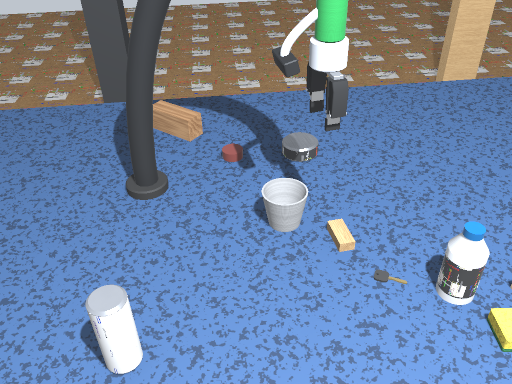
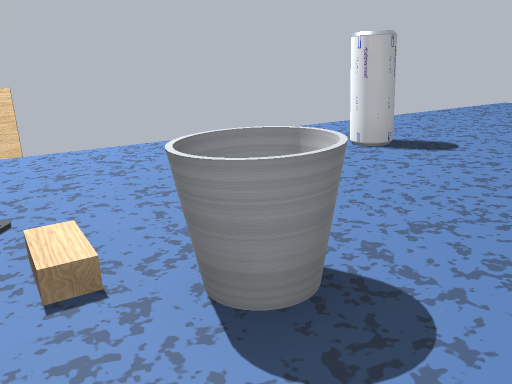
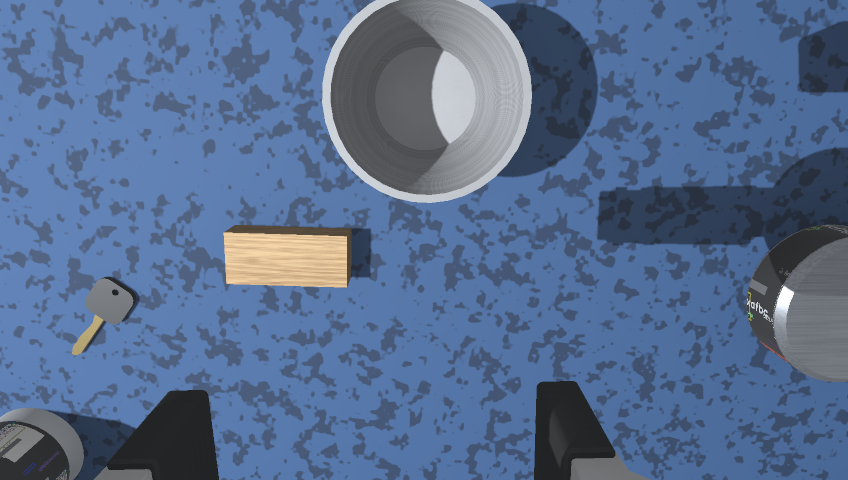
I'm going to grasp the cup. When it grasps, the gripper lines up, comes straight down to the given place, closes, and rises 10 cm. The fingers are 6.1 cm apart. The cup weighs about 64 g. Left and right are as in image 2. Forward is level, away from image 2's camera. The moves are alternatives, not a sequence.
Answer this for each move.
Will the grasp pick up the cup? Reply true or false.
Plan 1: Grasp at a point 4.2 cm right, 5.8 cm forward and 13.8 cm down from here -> false
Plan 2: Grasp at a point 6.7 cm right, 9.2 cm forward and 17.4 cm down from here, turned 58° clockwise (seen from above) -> false
